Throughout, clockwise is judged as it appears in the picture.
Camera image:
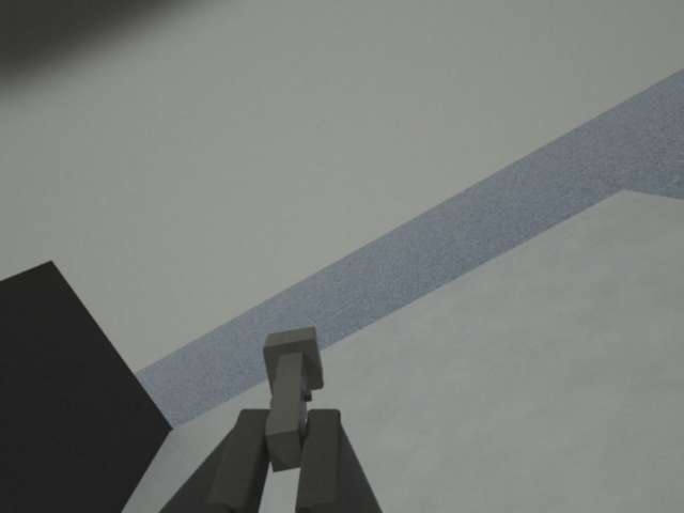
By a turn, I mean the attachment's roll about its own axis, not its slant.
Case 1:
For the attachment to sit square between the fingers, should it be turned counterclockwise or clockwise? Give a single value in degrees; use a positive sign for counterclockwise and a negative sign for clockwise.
-9
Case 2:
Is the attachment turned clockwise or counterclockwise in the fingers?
Counterclockwise
